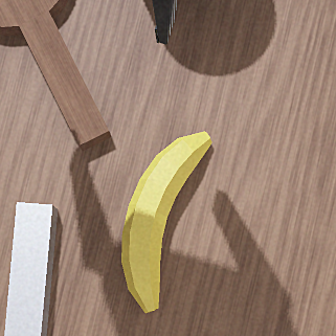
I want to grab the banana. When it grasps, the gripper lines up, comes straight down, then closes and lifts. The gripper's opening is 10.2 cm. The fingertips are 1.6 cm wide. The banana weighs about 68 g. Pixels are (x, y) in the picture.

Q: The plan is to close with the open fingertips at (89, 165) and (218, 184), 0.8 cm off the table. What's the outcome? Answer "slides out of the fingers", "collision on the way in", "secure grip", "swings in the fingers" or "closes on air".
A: secure grip
